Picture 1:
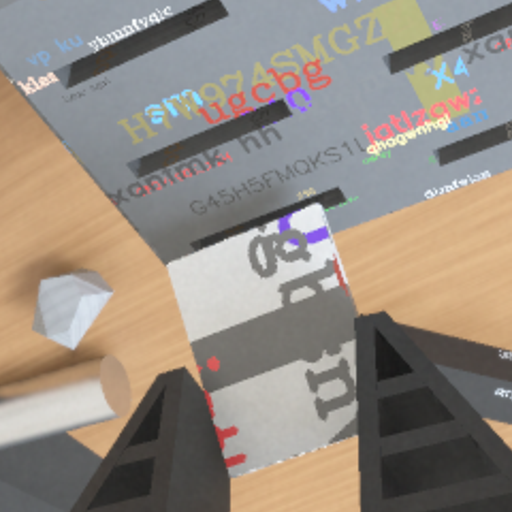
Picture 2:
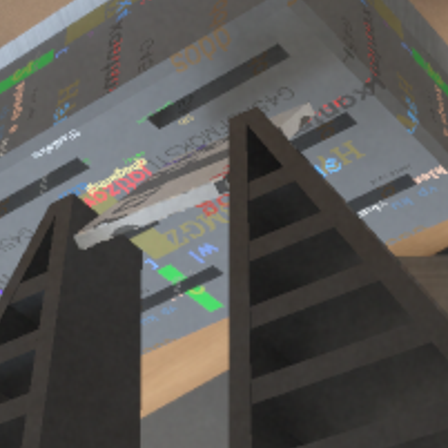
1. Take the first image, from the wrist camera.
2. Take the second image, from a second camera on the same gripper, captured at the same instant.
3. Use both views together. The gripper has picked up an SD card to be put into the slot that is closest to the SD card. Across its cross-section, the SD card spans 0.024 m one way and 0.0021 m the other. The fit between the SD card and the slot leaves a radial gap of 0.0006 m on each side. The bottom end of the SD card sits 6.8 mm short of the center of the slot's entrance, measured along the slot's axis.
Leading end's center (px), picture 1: (242, 234)
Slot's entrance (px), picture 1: (266, 222)
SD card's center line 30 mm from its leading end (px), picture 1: (307, 436)
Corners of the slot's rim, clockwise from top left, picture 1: (189, 243), (338, 186), (347, 201), (199, 256)
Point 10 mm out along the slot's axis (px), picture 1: (266, 270)
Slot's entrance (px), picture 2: (216, 88)
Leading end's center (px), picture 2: (243, 136)
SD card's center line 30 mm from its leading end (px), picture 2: (155, 209)
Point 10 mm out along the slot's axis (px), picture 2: (216, 136)
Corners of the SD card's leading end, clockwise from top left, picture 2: (176, 156), (309, 101), (315, 114), (182, 168)
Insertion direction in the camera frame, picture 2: [0.03, -0.68, 0.73]
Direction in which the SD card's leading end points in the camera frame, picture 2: [0.42, -0.25, 0.87]
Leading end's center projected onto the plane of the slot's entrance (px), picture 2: (242, 103)
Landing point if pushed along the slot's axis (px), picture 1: (243, 202)
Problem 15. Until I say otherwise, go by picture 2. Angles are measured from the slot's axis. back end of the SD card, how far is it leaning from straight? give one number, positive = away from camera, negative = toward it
-27.3°
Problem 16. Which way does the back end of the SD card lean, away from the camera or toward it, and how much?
Toward the camera, 27.3 degrees.
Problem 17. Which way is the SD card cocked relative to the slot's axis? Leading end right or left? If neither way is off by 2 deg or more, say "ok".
Right
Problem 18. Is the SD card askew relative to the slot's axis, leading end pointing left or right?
Right
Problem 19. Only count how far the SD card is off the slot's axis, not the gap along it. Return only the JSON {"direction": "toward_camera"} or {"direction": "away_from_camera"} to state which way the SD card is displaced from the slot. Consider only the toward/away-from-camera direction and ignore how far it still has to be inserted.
{"direction": "away_from_camera"}
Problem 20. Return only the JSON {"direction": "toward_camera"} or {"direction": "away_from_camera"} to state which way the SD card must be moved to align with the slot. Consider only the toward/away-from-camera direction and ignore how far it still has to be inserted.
{"direction": "toward_camera"}
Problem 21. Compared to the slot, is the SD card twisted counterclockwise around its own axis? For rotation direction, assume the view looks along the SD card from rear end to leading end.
No
